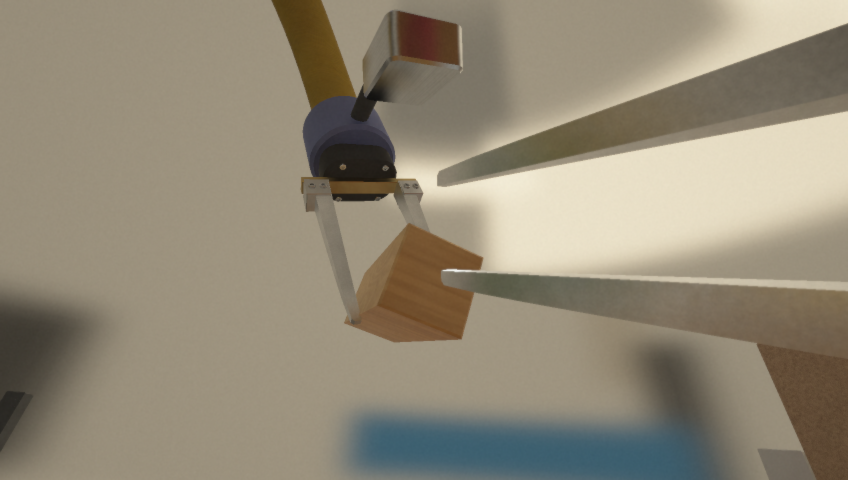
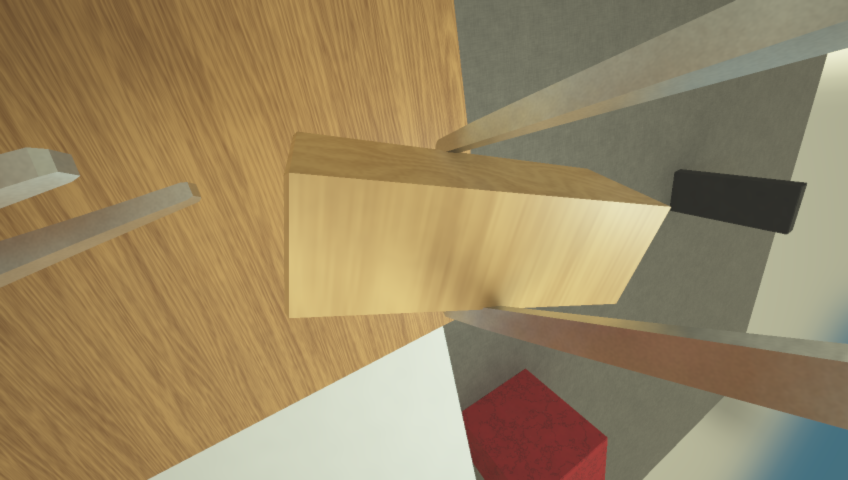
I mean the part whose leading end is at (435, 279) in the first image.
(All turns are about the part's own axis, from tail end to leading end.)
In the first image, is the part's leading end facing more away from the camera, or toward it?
Toward
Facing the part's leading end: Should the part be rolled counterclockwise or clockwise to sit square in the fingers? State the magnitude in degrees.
Counterclockwise, 30.5°
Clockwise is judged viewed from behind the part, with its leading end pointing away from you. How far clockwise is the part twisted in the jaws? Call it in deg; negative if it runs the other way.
-30.5
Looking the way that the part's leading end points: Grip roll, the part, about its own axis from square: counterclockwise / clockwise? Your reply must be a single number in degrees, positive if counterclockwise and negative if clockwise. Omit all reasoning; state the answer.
30.5
